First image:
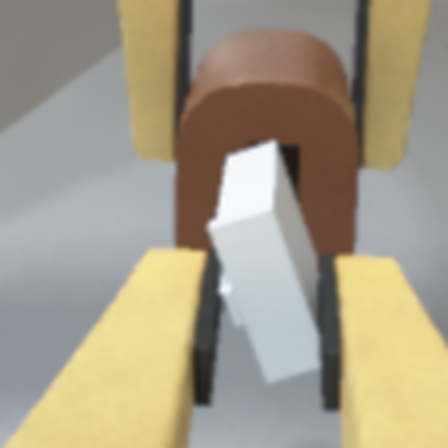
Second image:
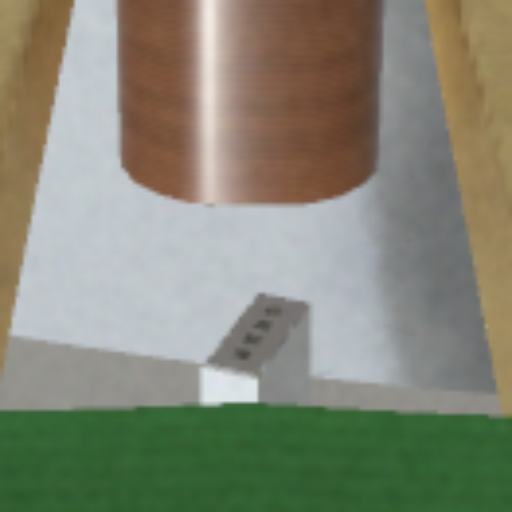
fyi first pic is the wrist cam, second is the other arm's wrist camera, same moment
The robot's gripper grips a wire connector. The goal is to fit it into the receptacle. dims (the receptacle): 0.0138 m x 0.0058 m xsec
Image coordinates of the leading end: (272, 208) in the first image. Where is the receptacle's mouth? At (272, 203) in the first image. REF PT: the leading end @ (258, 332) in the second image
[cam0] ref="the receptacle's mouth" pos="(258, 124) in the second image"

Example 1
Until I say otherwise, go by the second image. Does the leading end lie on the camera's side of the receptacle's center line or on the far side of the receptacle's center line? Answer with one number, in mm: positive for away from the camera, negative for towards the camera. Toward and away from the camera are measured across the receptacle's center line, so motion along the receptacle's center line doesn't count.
-5
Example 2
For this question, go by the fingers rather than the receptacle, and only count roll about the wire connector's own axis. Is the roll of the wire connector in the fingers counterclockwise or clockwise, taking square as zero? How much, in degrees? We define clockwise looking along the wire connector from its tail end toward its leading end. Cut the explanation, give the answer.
Counterclockwise, 21.2°
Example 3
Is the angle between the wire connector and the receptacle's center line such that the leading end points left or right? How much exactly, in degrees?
0.0°
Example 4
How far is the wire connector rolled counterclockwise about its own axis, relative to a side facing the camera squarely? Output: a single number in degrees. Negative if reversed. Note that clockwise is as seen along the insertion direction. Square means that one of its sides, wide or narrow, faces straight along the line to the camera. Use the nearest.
20.8
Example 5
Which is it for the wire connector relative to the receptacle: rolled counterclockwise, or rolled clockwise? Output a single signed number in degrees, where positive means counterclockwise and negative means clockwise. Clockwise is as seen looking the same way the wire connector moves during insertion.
21.2
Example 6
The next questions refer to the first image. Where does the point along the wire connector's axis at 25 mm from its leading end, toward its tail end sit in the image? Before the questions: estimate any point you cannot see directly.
(269, 285)
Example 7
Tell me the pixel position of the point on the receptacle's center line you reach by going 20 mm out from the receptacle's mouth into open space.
(270, 259)
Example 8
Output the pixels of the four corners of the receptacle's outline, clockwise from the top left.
(248, 143), (300, 145), (295, 262), (245, 260)
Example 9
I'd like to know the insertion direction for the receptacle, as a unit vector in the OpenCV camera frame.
[-0.08, -0.17, 0.98]
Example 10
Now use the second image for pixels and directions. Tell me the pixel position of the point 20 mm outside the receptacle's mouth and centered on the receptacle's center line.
(257, 324)
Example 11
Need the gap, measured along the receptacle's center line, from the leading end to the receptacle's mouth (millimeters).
18 mm
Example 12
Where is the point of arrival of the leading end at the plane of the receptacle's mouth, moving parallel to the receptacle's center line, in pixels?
(259, 150)
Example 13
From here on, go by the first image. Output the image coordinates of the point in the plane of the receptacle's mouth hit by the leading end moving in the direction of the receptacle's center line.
(274, 163)
